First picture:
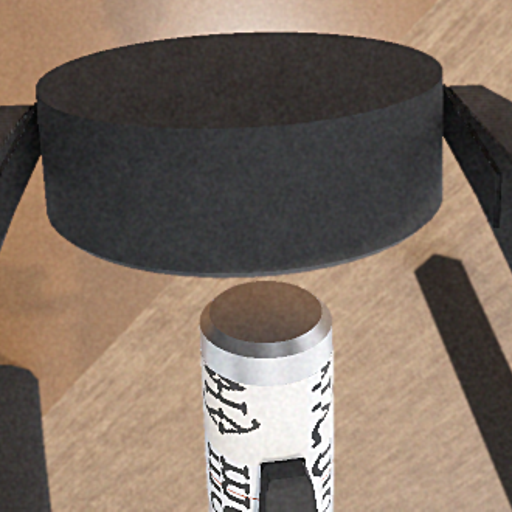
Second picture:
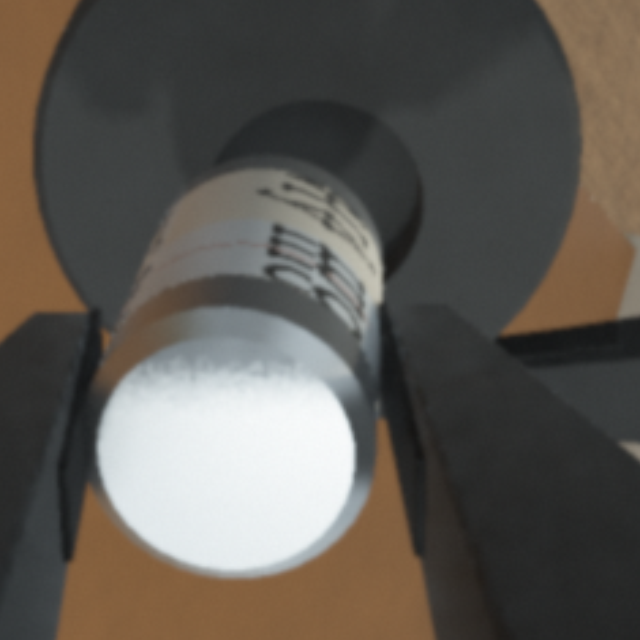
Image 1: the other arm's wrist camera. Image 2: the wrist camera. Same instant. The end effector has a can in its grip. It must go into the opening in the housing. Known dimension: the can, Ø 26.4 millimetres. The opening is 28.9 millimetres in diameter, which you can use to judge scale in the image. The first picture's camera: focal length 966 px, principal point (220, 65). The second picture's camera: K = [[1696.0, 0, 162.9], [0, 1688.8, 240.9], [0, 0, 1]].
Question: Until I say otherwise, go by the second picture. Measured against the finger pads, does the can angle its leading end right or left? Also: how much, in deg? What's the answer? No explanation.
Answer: Right, 5 degrees

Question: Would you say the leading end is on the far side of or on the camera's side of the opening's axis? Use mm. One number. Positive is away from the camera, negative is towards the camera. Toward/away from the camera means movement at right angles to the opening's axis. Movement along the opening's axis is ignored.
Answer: -2.2

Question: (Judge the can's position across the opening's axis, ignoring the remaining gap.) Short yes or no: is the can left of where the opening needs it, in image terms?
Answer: Yes

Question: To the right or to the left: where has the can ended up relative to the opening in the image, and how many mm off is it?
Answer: To the left, 6.3 mm

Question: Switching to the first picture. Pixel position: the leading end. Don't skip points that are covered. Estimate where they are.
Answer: (265, 310)

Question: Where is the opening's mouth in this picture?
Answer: (275, 195)

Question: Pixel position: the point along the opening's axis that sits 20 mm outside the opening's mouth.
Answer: (278, 294)

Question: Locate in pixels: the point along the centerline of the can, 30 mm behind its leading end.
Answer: (268, 436)

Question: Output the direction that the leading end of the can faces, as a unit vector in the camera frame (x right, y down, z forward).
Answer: [-0.04, -0.95, -0.31]

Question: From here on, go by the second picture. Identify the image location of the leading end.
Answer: (268, 258)

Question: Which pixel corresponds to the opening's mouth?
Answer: (313, 206)

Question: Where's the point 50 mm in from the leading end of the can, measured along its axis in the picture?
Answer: (228, 438)

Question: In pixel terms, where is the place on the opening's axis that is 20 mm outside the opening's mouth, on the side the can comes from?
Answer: (321, 253)

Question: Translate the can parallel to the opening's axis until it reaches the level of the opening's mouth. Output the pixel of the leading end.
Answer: (264, 195)

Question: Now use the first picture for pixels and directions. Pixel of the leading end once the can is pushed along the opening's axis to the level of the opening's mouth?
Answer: (260, 184)

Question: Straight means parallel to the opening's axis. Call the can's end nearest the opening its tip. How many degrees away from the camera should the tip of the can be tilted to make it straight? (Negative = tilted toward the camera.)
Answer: 5°

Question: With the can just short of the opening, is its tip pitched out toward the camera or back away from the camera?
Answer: Out toward the camera

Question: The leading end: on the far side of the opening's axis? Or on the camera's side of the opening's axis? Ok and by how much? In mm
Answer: Far side, 6.1 mm

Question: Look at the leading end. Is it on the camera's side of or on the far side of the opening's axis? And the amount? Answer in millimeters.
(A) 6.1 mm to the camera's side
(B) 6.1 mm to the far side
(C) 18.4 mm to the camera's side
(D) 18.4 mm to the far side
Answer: B

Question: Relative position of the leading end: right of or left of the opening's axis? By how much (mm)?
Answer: Left, 2.7 mm

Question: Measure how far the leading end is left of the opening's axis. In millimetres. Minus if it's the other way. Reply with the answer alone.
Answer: 2.7
